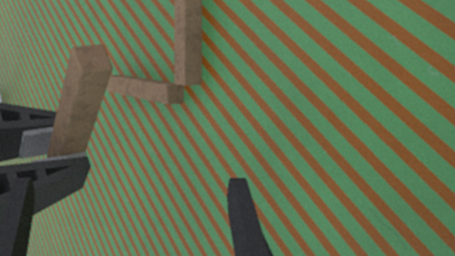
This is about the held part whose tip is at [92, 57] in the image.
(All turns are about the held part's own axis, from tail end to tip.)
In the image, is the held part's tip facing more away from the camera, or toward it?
Toward
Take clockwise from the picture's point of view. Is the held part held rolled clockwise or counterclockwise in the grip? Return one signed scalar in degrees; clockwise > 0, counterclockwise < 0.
0
